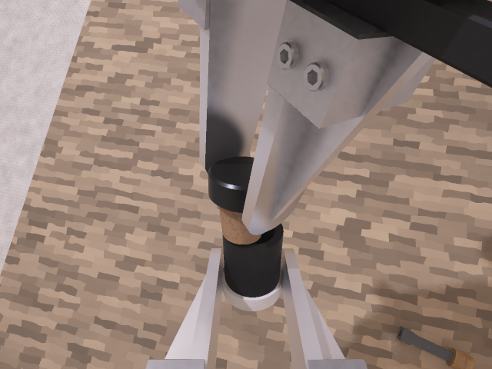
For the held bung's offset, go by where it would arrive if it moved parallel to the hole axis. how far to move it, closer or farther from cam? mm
farther, 4.6 mm
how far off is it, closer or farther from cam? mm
closer, 4.6 mm
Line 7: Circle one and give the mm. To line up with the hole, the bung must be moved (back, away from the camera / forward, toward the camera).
Back, away from the camera, 4.6 mm
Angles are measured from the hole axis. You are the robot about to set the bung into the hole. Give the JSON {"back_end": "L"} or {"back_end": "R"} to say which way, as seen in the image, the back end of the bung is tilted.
{"back_end": "R"}
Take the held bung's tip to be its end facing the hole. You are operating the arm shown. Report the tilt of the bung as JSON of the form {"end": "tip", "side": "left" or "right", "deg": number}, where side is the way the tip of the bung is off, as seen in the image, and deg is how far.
{"end": "tip", "side": "left", "deg": 3}
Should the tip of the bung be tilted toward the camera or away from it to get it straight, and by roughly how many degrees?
Away from the camera, 2°
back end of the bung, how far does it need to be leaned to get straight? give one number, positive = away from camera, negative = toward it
-2°
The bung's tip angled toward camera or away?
toward
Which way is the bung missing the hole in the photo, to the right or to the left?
It's missing it to the left.
